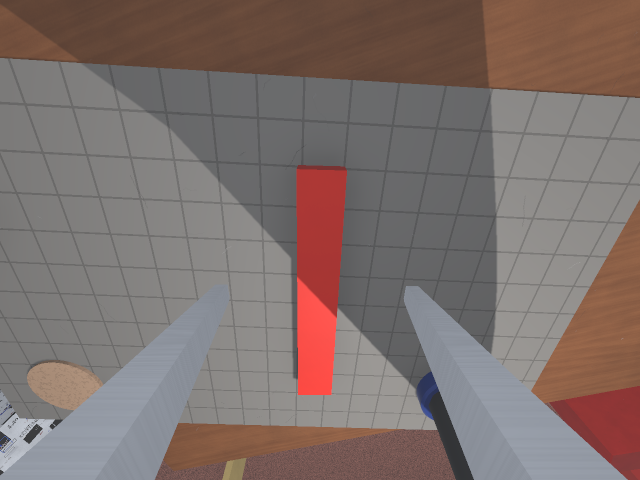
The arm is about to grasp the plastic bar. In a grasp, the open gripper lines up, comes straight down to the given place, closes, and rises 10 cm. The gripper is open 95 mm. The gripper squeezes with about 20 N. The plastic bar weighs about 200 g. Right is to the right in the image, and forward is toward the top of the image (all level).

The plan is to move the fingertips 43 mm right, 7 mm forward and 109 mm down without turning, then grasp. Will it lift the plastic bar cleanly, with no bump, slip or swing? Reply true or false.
false

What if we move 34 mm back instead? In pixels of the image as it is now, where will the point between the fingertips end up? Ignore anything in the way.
(317, 338)

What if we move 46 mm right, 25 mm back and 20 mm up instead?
(407, 355)

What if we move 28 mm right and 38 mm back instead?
(364, 344)

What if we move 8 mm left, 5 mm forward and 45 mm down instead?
(305, 247)

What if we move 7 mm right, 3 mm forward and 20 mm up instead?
(332, 312)

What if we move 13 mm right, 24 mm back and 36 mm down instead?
(336, 289)

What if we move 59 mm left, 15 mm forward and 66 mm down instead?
(237, 222)

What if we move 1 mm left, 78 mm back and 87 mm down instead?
(317, 305)
